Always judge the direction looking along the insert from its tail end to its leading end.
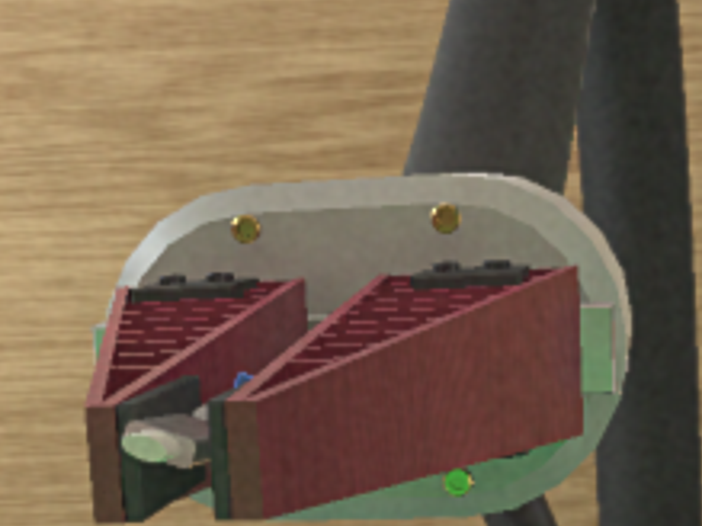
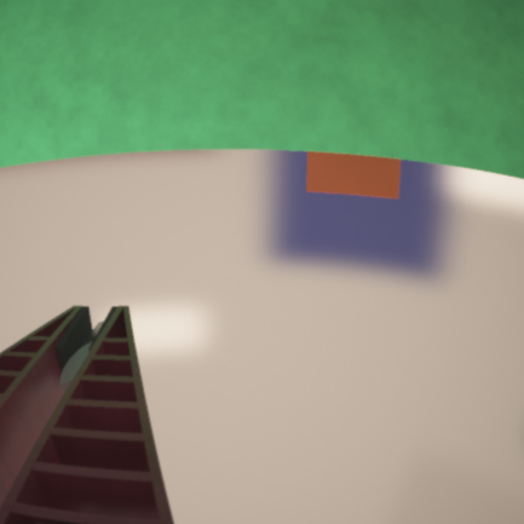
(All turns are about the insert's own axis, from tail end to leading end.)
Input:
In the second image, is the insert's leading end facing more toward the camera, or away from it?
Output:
Away

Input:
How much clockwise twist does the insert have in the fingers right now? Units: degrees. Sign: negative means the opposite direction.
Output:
-19
